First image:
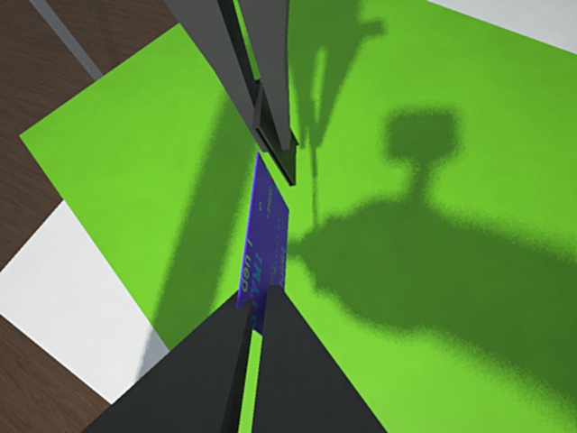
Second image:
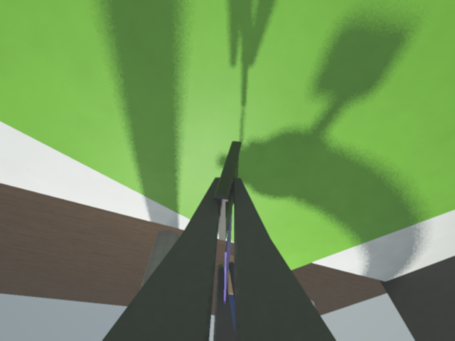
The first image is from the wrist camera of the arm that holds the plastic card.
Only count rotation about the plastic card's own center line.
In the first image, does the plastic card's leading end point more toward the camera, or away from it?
Away
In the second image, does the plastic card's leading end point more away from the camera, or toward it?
Toward
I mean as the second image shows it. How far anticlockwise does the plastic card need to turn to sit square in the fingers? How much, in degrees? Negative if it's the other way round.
19
